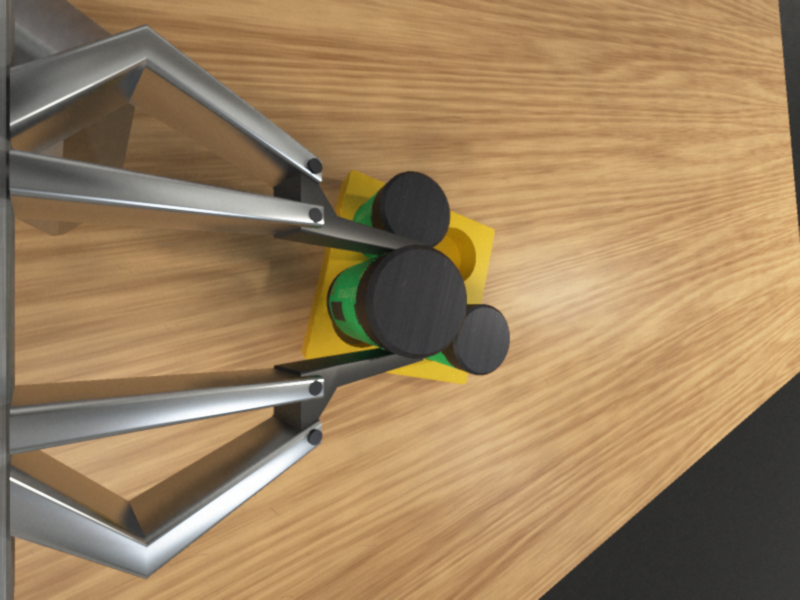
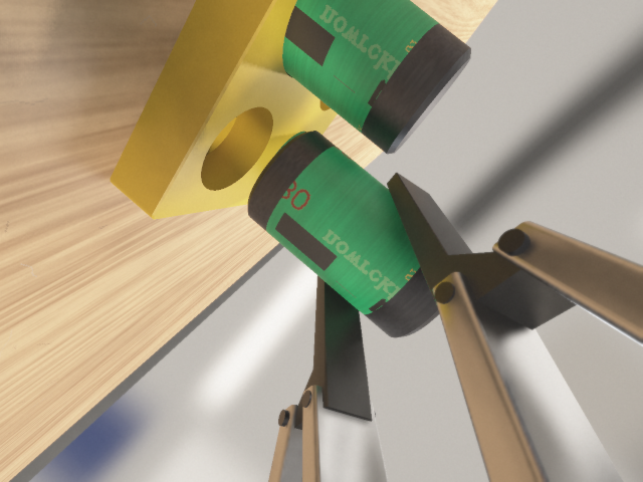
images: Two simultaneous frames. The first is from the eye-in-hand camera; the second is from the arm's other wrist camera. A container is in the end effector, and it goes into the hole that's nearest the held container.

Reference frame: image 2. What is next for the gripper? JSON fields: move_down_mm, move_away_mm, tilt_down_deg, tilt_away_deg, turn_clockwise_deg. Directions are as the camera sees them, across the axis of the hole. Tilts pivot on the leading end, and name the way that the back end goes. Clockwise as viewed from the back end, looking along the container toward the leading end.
{"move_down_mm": 4.3, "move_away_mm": 11.8, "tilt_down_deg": 0, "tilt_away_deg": 0, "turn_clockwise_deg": 0}
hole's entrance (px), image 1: (363, 315)
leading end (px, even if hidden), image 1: (362, 301)
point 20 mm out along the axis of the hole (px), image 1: (373, 316)
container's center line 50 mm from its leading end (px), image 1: (396, 301)
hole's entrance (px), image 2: (239, 151)
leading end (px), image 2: (281, 173)
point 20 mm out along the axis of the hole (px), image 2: (273, 180)
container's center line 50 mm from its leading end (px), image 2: (379, 255)
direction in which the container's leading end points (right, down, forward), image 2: [-0.76, -0.65, 0.05]
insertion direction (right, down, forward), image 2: [-0.76, -0.65, 0.05]
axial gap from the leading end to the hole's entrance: 24.6 mm
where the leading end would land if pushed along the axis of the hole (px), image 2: (235, 135)
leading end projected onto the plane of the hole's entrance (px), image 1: (351, 301)
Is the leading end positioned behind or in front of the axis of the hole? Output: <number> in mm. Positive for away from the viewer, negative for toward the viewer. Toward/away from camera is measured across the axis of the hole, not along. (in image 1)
-9.3
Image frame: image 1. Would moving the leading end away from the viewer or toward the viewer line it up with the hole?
away
